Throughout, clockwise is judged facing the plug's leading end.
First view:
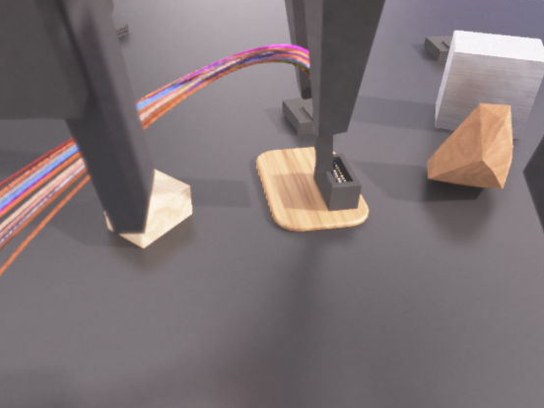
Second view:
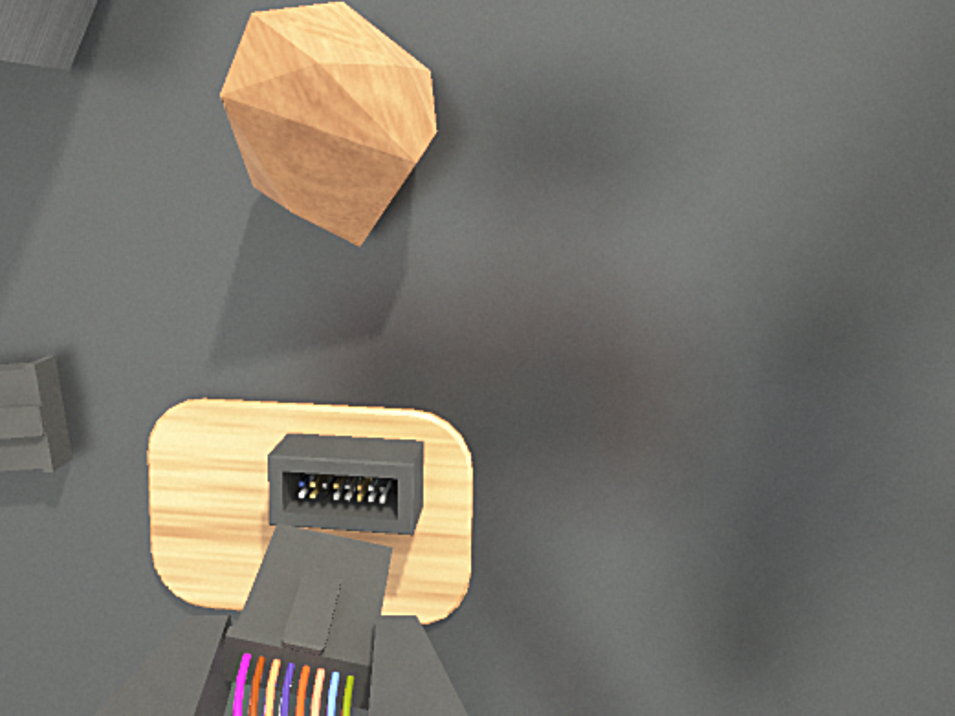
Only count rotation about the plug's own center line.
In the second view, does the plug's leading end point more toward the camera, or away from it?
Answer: Away
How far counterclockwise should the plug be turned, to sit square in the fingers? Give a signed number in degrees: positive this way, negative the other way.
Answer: -11
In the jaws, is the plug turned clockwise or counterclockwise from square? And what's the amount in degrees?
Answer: Counterclockwise, 11 deg
